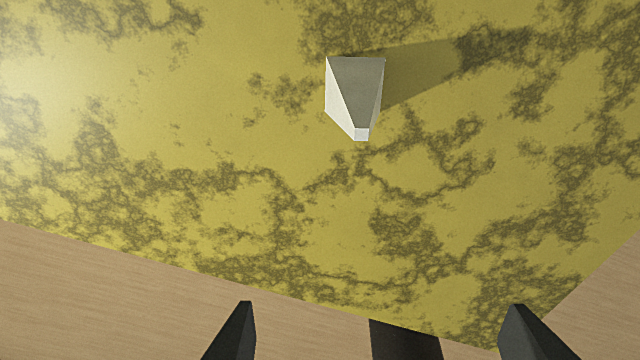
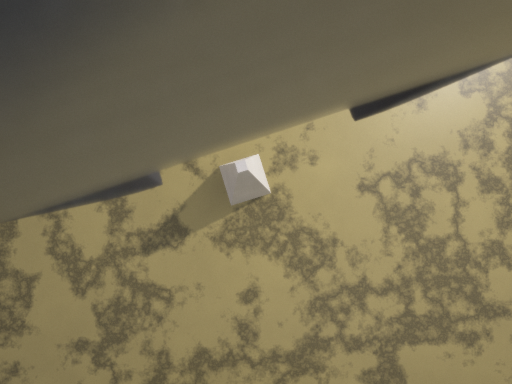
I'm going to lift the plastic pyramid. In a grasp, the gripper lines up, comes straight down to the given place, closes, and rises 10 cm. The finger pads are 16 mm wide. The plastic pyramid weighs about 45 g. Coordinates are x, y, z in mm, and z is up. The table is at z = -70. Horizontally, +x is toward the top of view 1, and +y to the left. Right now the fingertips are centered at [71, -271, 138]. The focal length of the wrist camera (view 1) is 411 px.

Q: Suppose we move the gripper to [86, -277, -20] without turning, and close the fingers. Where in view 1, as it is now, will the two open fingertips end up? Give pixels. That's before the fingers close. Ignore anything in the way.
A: [303, 70] and [421, 70]

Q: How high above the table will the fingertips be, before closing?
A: 50 mm

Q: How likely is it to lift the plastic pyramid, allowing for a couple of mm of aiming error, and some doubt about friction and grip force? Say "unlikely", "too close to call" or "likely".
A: unlikely
